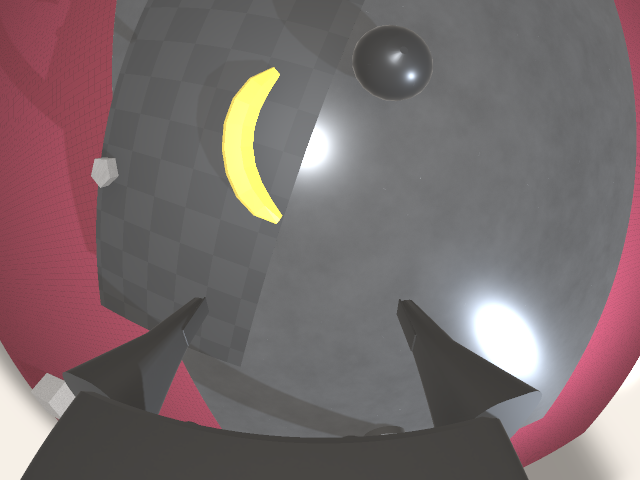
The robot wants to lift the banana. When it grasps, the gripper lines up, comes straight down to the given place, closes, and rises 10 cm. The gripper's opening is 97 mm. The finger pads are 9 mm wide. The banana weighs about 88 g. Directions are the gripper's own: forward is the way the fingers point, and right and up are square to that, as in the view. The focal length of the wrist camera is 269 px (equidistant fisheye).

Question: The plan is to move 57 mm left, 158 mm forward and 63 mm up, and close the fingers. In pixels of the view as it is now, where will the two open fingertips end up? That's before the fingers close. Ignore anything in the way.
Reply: (210, 163) and (302, 158)

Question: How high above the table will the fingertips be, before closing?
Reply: 11 mm

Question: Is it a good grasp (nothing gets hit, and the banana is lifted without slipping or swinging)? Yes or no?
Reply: Yes
